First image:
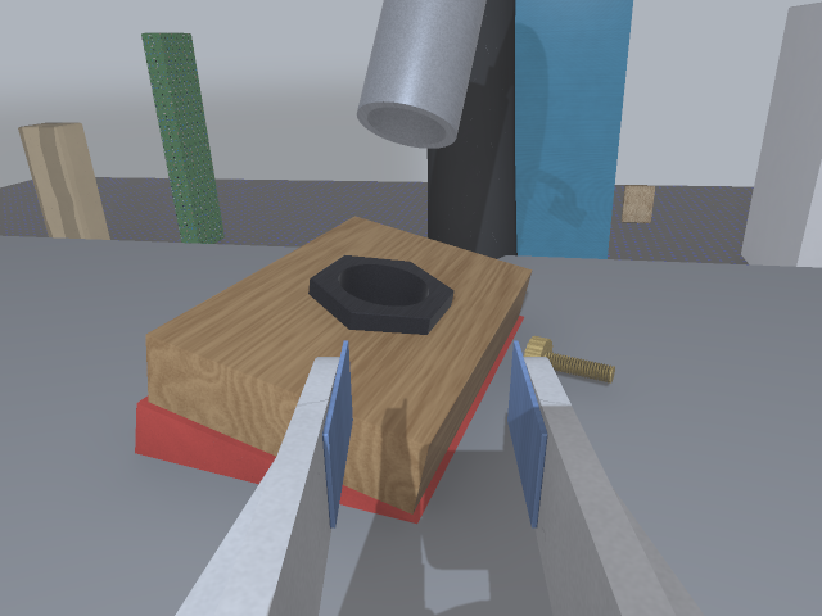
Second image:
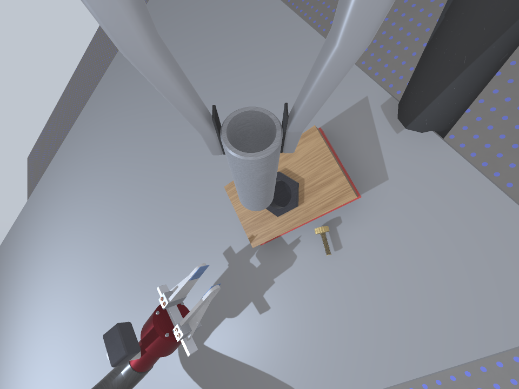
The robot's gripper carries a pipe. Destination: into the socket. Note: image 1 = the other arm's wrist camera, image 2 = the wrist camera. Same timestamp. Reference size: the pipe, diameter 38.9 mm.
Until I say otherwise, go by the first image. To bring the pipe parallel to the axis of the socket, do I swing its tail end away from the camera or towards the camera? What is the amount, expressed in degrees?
towards, 33°
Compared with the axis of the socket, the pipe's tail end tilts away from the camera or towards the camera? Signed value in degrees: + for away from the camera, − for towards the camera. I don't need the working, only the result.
33
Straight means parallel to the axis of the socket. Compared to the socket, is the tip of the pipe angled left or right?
Left.
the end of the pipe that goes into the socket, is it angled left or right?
left
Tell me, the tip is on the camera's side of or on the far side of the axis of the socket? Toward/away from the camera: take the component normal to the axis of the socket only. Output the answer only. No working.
far side
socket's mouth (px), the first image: [384, 284]
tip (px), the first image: [406, 126]
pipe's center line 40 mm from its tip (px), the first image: [428, 29]
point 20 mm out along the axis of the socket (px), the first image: [391, 240]
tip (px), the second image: [256, 194]
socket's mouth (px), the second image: [277, 194]
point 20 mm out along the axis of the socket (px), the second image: [272, 194]
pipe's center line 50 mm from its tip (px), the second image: [254, 175]
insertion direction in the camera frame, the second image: [0.45, -0.04, 0.89]
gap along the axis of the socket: 65.8 mm
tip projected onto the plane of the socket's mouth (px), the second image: [278, 192]
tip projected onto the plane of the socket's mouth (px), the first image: [381, 281]
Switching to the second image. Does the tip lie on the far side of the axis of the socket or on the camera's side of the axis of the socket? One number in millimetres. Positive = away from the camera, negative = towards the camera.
-0.9
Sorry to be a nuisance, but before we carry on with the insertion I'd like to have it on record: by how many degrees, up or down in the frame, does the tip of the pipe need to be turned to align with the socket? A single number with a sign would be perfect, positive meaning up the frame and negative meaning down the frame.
+19°
